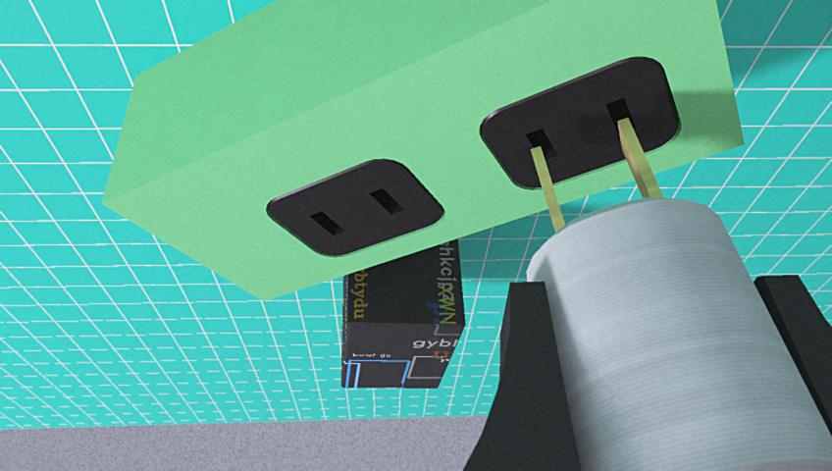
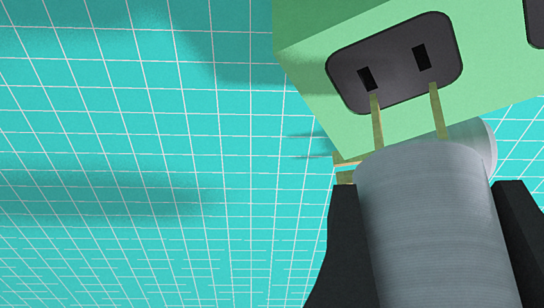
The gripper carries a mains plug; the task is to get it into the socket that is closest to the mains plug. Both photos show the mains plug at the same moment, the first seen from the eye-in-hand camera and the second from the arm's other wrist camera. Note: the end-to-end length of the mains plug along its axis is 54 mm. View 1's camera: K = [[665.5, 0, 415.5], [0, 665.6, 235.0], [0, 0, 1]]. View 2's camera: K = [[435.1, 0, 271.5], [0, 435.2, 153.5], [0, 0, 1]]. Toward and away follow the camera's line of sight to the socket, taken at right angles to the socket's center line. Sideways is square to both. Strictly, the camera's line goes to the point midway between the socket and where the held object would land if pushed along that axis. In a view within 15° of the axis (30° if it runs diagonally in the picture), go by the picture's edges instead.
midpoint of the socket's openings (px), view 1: (580, 131)
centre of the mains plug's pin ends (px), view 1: (581, 146)
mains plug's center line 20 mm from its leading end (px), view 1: (621, 254)
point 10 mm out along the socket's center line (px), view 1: (592, 181)
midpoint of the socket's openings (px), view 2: (394, 69)
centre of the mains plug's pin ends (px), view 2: (403, 96)
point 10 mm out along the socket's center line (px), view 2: (402, 99)
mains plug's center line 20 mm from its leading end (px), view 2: (415, 171)
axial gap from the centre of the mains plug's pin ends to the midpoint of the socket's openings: 6 mm
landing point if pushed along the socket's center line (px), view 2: (398, 79)
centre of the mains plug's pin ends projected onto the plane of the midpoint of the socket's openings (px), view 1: (574, 117)

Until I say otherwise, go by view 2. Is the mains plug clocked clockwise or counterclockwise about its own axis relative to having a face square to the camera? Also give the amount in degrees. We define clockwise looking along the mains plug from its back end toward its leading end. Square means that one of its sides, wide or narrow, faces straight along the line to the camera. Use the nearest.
0°

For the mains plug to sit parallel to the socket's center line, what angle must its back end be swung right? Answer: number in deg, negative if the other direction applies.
5

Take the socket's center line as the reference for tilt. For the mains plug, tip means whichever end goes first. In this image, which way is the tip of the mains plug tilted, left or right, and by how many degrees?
Right, 5 degrees

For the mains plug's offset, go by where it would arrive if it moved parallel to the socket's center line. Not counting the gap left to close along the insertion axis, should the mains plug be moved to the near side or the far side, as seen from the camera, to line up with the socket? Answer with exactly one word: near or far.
near

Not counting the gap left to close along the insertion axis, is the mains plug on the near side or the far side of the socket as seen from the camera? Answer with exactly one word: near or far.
far

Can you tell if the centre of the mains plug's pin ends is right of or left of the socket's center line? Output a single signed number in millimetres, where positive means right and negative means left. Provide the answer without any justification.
0

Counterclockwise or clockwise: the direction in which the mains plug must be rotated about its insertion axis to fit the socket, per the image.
counterclockwise

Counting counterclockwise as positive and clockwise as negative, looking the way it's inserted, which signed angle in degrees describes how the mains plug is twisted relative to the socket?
-9°

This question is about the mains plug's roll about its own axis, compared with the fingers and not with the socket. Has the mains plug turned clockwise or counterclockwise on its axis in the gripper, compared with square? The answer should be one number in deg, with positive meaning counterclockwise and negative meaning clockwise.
20

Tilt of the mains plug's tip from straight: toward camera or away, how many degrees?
Toward, 3°

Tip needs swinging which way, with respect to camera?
Away from the camera.
